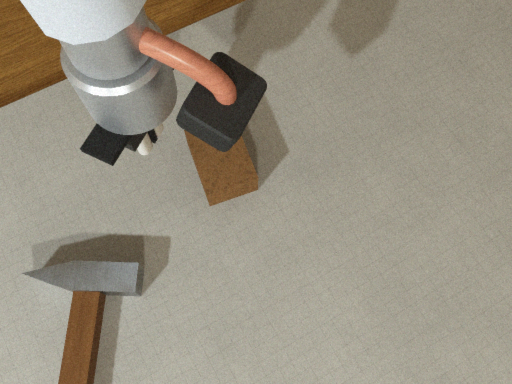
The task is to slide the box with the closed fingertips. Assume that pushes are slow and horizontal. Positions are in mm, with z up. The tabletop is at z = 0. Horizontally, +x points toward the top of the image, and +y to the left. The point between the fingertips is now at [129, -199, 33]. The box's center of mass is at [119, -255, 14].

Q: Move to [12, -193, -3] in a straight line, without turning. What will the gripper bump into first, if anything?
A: The hammer
